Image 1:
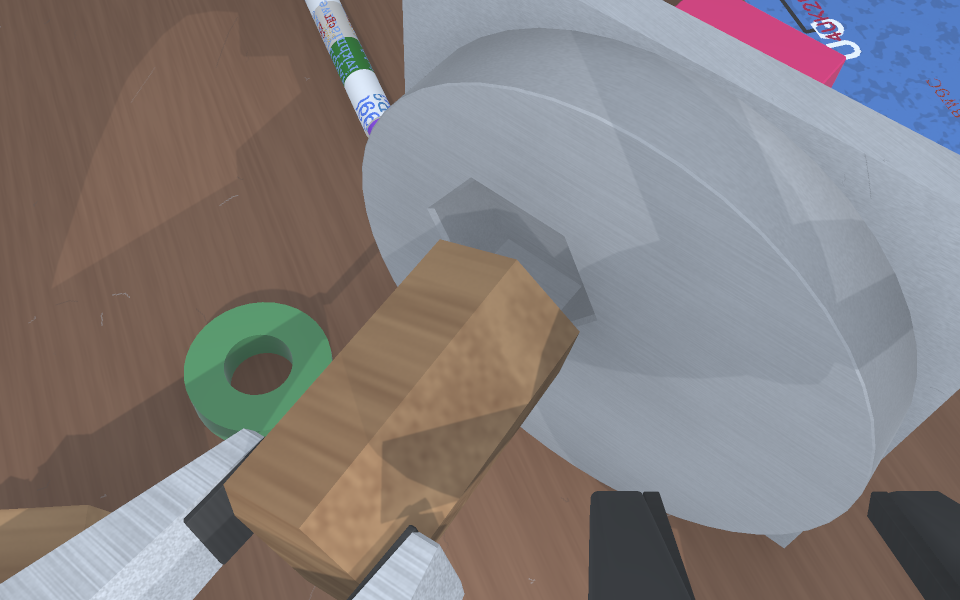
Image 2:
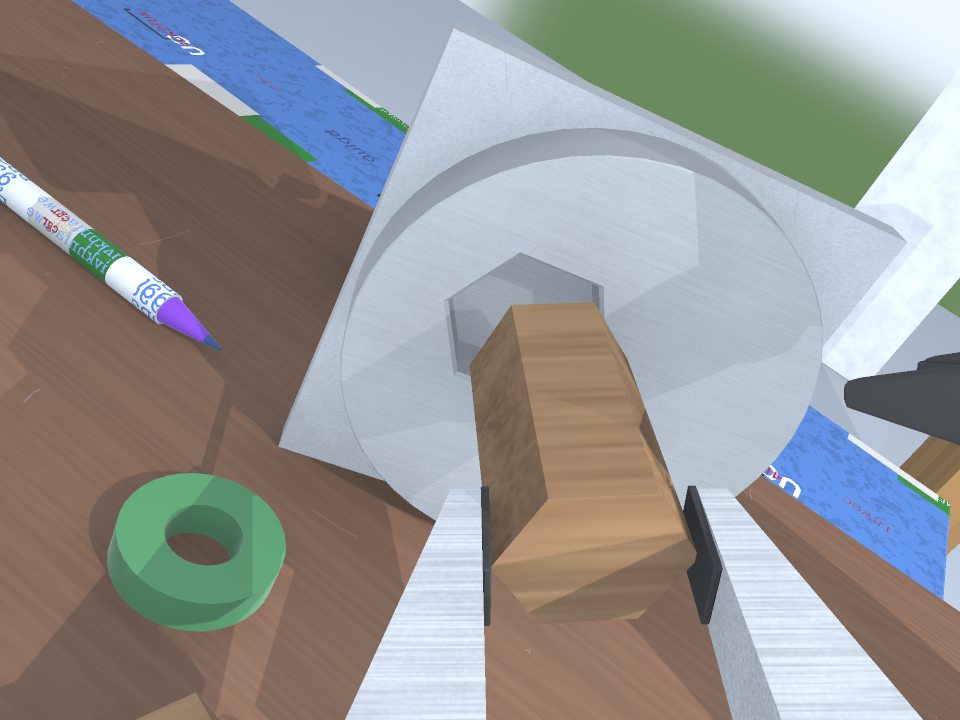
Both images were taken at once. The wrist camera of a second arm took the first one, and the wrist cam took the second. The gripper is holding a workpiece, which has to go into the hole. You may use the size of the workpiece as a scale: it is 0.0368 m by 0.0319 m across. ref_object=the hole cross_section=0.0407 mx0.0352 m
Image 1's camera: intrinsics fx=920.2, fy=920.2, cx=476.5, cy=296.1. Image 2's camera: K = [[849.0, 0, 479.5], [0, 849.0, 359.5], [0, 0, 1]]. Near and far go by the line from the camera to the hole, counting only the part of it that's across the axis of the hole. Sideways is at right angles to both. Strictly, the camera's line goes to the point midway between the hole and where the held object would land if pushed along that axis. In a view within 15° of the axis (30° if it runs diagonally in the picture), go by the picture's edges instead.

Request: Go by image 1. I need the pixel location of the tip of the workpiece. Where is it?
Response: (501, 307)
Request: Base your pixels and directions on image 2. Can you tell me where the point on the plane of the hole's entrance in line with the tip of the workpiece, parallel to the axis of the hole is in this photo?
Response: (545, 339)
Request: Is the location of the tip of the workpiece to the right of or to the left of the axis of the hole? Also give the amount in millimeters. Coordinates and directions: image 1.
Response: Right, 4.9 mm
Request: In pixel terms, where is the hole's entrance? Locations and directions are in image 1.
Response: (509, 262)
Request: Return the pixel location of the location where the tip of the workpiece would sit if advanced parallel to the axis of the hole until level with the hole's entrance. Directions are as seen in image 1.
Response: (530, 275)
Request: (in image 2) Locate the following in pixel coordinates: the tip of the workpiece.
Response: (549, 362)
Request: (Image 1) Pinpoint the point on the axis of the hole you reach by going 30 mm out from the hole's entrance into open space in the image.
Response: (414, 364)
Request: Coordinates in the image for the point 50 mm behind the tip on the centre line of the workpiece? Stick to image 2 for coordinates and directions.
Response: (586, 521)
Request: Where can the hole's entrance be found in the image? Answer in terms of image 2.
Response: (526, 332)
